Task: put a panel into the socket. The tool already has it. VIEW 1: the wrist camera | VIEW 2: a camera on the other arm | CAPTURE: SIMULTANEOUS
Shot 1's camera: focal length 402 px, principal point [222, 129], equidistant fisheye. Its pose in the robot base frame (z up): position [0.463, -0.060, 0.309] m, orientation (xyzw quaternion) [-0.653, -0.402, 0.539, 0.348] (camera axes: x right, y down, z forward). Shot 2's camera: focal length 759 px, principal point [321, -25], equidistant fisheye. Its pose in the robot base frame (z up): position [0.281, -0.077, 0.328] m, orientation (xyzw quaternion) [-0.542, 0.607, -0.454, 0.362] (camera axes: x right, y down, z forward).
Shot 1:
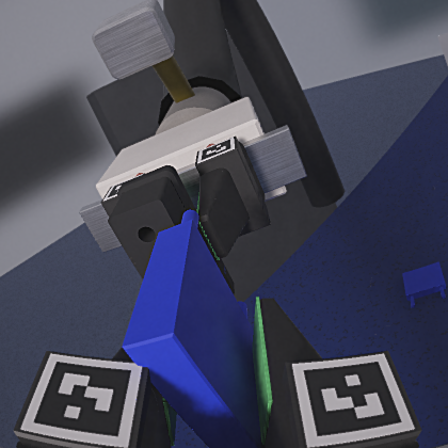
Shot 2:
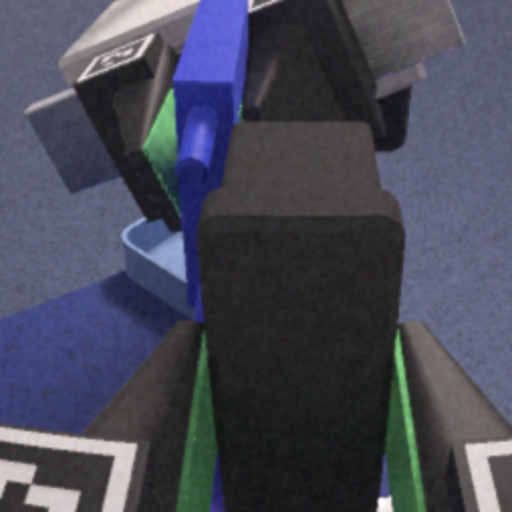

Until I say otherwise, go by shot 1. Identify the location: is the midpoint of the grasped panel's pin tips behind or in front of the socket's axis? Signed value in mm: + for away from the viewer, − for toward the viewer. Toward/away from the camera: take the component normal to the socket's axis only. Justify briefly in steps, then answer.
Shot 1: leading end at [216, 264], socket at [172, 279]
Shot 2: leading end at [197, 272], socket at [300, 283]
Let g be the gap along the axis, d the offset away from shot 1's camera, and s the offset to the right in shot 1
s ≈ 12.1 mm
In shot 1 it looks -6.4 mm out along the axis: 0.6 g + 0.79 d - 0.07 s = -6.4
In shot 2 it looks 1.2 mm out along the axis: 0.63 g - 0.68 d - 0.38 s = 1.2
Solving: g = 0.9 mm, d = -7.7 mm
Final answer: -7.7
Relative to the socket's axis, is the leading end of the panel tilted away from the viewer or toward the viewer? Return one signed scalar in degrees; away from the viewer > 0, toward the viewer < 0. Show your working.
If it were straight, the panel would be seen about 34° from end-on
It's seen about 32° from end-on
Its back end leans 34 - 32 = 2° toward the viewer, so its leading end points away from the viewer
Final answer: 2
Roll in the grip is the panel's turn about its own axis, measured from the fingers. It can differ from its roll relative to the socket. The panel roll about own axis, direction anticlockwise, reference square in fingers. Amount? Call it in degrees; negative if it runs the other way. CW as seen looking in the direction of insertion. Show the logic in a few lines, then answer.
Across its leading end, its midline runs from [210, 266] to [223, 261]
Square in the fingers, that would run from [209, 264] to [224, 264]
So it's rolled about 25° anticlockwise
Final answer: 25
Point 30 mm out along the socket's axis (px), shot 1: [160, 352]
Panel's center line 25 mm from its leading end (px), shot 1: [214, 320]
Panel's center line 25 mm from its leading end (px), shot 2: [213, 175]
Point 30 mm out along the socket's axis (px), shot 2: [301, 174]
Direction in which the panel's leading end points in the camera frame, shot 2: [0.03, 0.31, -0.95]
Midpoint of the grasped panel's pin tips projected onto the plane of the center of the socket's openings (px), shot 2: [196, 276]
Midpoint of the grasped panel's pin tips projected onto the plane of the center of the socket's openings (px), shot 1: [216, 262]
